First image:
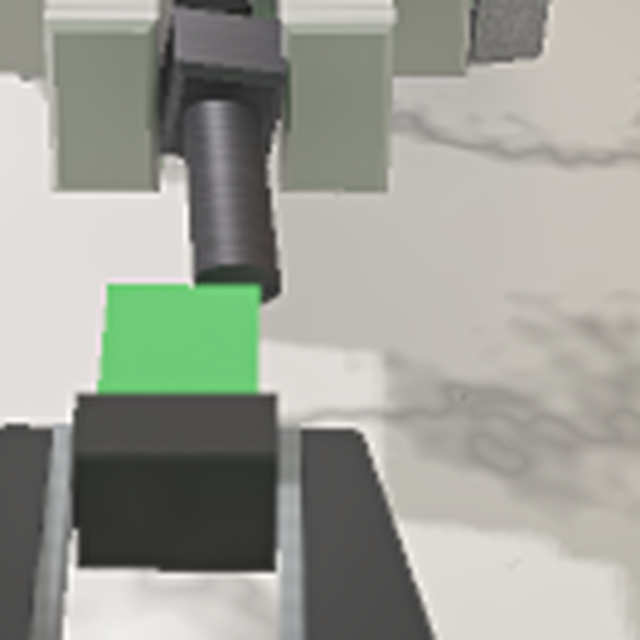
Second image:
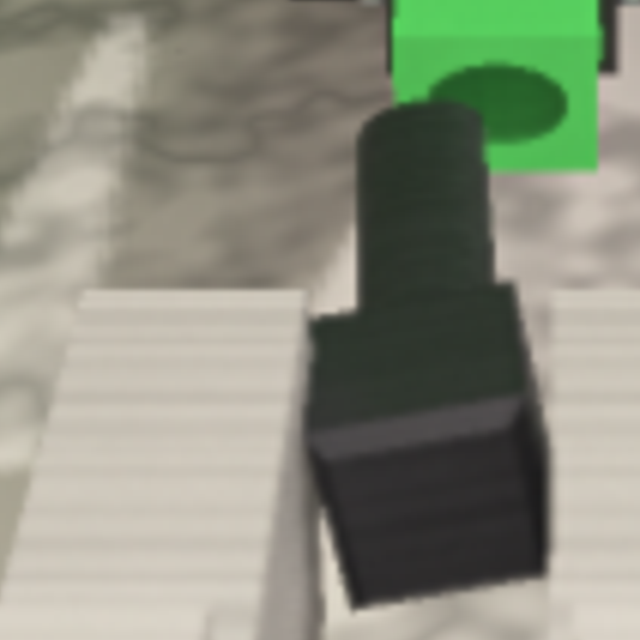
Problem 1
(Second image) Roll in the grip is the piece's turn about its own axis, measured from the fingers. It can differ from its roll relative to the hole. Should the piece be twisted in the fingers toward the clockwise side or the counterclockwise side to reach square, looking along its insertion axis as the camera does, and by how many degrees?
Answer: the clockwise side, 10 degrees
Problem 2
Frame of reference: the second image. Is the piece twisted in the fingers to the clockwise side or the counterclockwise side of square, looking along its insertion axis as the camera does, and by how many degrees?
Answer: the counterclockwise side, 10 degrees
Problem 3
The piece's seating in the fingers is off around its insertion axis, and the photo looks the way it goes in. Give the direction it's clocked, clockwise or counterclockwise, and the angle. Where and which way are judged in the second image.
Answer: counterclockwise, 10°
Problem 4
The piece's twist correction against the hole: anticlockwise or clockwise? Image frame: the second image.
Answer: The twist correction is clockwise.
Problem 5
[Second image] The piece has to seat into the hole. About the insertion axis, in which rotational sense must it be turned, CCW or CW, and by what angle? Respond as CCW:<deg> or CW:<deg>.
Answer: CW:10
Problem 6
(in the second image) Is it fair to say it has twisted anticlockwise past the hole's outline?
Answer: Yes
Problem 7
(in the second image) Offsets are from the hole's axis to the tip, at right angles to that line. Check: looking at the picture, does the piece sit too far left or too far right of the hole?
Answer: Too far left
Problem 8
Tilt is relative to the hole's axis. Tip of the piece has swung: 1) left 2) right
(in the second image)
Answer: 1
